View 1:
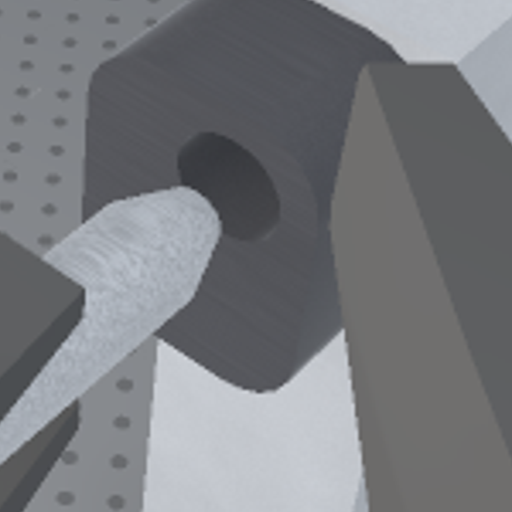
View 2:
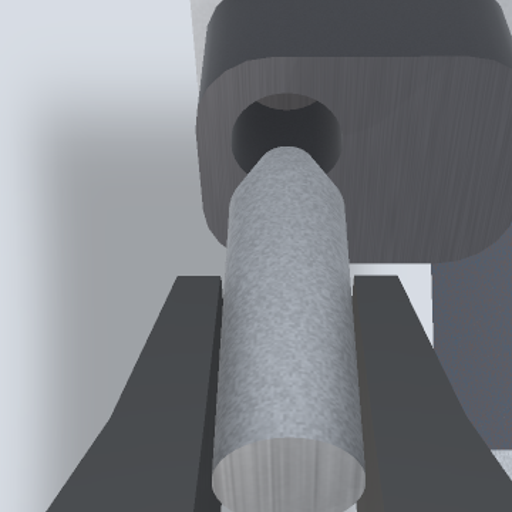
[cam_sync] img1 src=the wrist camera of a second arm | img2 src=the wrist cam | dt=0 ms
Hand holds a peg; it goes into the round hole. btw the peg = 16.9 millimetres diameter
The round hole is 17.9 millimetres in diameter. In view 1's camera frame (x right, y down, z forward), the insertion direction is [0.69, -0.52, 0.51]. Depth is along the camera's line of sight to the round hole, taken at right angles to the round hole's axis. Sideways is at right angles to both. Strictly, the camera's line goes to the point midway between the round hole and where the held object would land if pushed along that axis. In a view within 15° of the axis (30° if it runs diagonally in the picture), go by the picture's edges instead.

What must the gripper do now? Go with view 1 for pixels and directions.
It's lined up and straight, so push it straight in.
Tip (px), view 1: [193, 215]
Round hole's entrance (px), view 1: [228, 187]
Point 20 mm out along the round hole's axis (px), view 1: [135, 264]
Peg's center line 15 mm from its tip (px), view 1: [123, 273]
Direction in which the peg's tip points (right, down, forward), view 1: [0.69, -0.52, 0.51]
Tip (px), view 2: [286, 171]
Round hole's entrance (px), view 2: [286, 142]
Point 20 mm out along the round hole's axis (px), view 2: [287, 222]
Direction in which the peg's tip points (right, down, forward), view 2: [-0.01, -0.73, 0.68]
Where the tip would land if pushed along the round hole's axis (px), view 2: [286, 143]
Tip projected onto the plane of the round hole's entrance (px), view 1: [227, 187]
